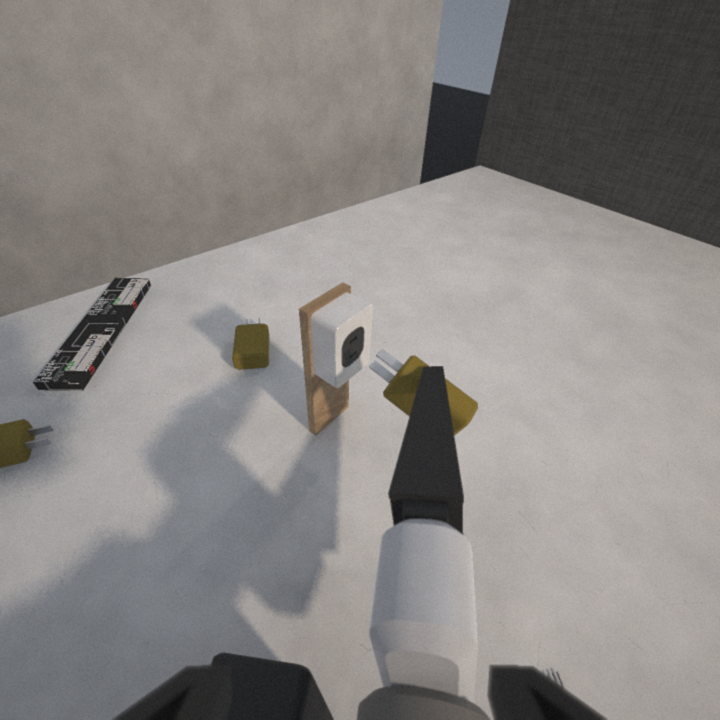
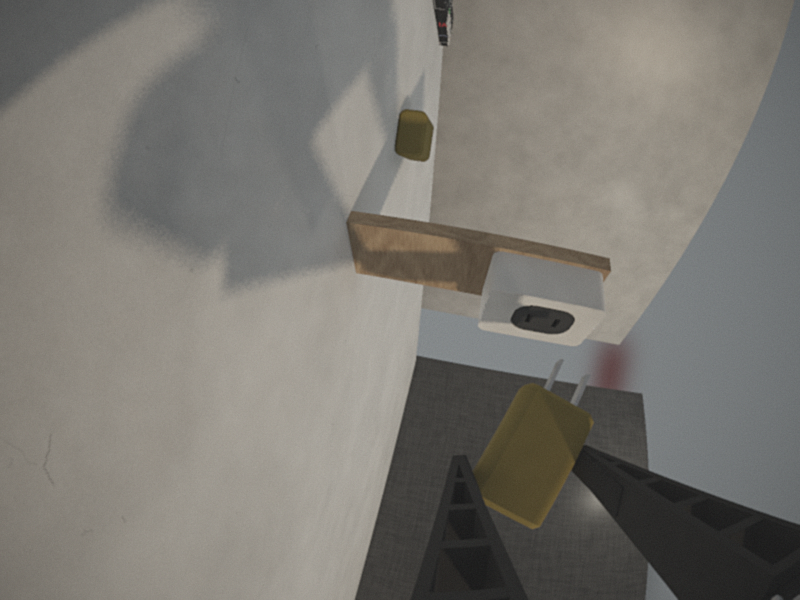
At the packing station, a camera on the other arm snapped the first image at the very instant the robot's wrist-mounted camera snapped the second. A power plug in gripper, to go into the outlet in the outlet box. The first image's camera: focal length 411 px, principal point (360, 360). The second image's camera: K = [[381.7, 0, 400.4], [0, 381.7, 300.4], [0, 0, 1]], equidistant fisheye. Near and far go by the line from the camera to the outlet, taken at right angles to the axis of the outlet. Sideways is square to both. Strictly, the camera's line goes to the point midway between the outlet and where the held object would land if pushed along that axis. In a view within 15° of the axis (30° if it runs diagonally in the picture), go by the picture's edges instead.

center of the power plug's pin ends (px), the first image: (375, 358)
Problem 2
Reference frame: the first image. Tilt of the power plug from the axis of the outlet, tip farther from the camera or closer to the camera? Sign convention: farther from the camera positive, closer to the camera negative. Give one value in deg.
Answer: -20
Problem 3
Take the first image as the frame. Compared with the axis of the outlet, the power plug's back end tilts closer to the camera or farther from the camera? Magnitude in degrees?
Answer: 20 degrees farther
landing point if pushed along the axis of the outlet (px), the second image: (573, 315)
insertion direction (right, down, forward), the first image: [-0.77, -0.46, 0.45]
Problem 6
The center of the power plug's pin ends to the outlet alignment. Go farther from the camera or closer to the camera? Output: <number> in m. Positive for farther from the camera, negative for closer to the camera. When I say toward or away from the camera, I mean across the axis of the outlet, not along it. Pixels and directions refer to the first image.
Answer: 0.0147
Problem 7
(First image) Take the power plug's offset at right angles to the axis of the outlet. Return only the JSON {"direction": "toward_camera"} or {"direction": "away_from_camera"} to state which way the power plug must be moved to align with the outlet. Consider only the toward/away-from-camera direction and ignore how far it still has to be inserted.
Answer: {"direction": "away_from_camera"}
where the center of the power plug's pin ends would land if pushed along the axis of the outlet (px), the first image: (344, 340)
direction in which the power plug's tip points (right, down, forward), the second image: [0.54, -0.79, 0.31]
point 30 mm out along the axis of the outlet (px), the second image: (538, 384)
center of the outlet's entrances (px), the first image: (353, 347)
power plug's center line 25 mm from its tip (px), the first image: (409, 384)
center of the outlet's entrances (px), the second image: (542, 320)
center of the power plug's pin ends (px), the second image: (573, 368)
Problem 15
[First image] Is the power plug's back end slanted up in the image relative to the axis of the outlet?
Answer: no
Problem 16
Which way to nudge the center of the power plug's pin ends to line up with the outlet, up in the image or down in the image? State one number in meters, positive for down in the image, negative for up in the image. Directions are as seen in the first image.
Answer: 0.0011
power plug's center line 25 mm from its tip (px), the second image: (546, 423)
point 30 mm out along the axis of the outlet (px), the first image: (390, 369)
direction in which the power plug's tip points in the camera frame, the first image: [-0.79, -0.61, 0.11]
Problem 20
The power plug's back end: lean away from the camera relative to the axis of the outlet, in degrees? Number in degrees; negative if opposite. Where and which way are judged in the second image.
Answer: 0
